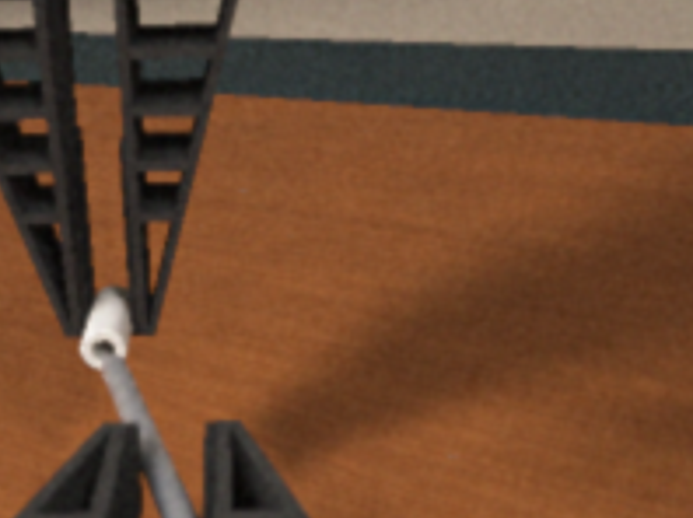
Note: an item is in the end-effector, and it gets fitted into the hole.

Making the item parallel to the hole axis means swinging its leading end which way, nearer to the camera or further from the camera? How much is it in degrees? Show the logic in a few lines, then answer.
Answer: Leading end at x=113, y=364
30 mm back along its center line: x=151, y=453
If it were straight, that would be at x=90, y=463
The difference has a component of 18.8 px nearer to the camera
At about 6.25 px/mm, that's 18.8 / 6.25 = 3.0 mm
Its tail end leans asin(3.0 / 30) = 6° that way, so its leading end points further from the camera
Answer: Nearer, 6°
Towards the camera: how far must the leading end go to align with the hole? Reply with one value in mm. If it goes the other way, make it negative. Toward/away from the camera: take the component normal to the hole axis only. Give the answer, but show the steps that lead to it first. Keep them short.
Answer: Leading end at x=113, y=364, hole at x=103, y=351
Gap along the axis ≈ 19.0 mm
Pushed straight in, it lands at x=123, y=318
Its miss has a component of 36.5 px nearer to the camera
Scale that way ≈ 4.88 px/mm
Offset = 36.5 / 4.88 = 7.5 mm
Answer: -7.5
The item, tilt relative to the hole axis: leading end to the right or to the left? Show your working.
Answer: Leading end at x=113, y=364
30 mm back along its center line: x=151, y=453
If it were straight, that would be at x=90, y=463
The difference has a component of 57.0 px to the right
At about 7.36 px/mm, that's 57.0 / 7.36 = 7.7 mm
Its tail end leans asin(7.7 / 30) = 15° that way, so its leading end points to the left
Answer: Left
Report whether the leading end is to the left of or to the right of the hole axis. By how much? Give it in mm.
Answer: Right, 2.1 mm
